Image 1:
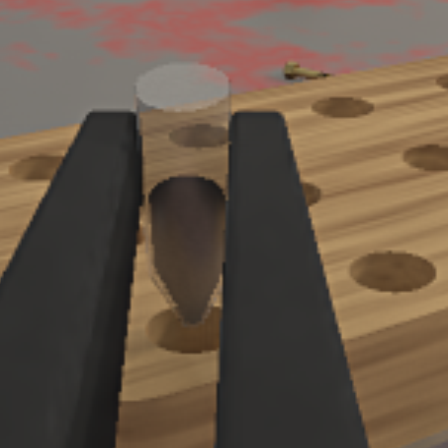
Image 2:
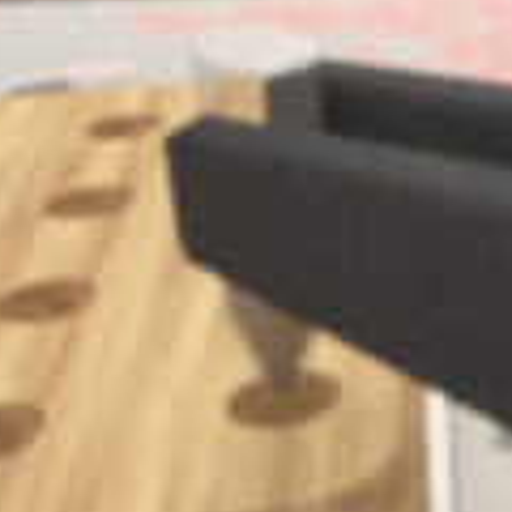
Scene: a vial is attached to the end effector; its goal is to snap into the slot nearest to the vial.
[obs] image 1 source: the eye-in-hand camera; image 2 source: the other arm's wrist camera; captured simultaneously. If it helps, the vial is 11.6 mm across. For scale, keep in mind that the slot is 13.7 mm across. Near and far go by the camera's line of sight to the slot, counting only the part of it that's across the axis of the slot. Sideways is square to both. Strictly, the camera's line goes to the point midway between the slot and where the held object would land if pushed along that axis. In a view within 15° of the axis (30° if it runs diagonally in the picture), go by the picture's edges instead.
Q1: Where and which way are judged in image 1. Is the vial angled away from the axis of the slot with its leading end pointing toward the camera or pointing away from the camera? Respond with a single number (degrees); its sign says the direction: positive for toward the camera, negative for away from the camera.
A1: -12

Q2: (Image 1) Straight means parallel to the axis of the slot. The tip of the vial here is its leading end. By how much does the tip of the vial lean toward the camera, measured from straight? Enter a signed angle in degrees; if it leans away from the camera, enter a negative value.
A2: -12°

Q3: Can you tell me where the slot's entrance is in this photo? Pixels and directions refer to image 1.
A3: [193, 327]

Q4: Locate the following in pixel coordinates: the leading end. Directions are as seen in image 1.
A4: [192, 322]

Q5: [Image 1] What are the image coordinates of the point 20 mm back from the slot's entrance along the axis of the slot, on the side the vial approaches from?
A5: [187, 200]

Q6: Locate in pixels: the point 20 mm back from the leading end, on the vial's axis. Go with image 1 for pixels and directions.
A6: [187, 209]

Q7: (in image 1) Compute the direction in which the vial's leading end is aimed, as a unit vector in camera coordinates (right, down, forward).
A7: [0.00, 0.84, 0.53]

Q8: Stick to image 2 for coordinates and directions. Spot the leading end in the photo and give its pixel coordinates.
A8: [280, 392]

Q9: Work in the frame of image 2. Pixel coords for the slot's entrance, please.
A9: [284, 398]

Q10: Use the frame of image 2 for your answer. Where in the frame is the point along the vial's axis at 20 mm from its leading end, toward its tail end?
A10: [268, 231]

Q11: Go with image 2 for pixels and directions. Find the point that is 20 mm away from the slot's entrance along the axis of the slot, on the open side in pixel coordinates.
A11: [236, 232]

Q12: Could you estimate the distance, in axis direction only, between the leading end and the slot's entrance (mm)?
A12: 0.8

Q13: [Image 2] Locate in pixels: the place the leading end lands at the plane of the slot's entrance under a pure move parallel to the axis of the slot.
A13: [282, 398]

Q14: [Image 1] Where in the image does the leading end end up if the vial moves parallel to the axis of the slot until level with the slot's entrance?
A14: [192, 327]
